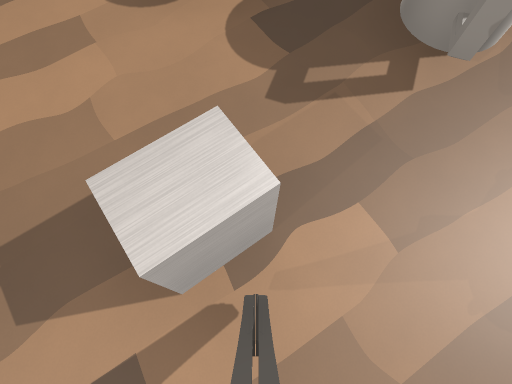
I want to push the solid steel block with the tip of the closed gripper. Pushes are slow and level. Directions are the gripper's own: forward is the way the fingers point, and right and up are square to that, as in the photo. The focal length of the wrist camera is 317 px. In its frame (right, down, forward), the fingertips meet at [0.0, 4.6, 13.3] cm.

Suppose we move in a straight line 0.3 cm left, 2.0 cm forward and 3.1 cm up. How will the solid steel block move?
It slides, and turns counterclockwise by about 25° (seen from above).

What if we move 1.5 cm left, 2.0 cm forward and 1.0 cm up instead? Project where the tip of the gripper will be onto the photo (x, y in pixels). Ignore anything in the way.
[225, 258]

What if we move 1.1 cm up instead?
[256, 276]

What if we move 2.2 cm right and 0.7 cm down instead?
[308, 316]

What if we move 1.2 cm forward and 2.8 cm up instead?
[256, 228]
